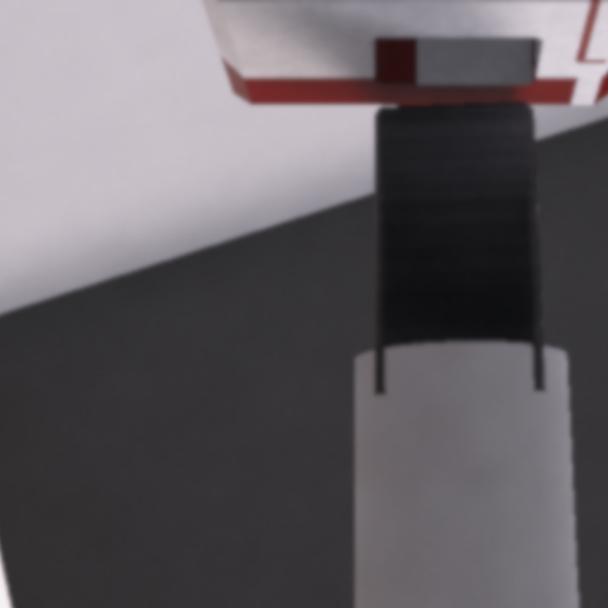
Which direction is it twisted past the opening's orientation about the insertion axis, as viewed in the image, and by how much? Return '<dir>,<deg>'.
counterclockwise,3
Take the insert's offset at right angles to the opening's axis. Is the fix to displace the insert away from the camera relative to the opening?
No
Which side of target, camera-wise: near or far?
Far.
